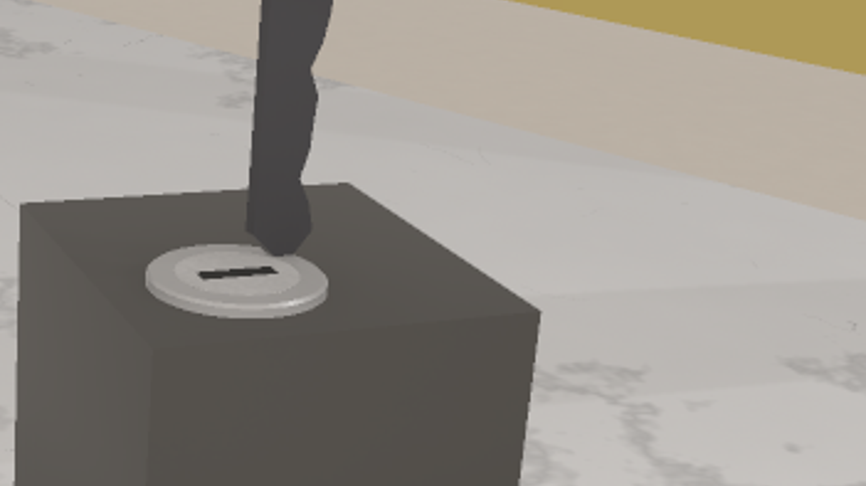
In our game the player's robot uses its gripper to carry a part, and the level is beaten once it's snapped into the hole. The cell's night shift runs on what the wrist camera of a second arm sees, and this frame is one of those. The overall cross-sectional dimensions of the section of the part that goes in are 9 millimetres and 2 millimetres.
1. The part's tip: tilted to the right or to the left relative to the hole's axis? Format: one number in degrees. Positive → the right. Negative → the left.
0

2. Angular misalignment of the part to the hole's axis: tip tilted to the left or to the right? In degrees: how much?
0 deg

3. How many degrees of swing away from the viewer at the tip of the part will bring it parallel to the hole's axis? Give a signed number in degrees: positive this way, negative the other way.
3

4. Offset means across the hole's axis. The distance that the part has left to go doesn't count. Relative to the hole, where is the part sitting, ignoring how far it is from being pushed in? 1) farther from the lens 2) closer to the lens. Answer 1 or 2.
1

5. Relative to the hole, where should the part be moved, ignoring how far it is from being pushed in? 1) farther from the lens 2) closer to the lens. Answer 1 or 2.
2

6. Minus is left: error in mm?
4.9 mm

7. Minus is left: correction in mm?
-4.9 mm

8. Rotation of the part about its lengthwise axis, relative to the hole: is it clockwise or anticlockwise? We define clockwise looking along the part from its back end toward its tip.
anticlockwise

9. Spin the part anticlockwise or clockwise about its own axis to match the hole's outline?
clockwise

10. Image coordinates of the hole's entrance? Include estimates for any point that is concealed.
(237, 273)

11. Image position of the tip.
(279, 253)

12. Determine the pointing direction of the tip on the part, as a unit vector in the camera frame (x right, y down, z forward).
[-0.06, 0.96, 0.28]

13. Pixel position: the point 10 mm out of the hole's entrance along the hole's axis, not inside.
(242, 192)

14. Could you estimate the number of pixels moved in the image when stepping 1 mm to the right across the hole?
8.4

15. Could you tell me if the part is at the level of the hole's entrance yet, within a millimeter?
yes

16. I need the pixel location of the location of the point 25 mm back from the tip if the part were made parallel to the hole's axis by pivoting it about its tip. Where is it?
(293, 53)

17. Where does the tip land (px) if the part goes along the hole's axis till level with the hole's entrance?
(279, 255)

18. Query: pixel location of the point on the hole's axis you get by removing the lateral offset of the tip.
(237, 271)
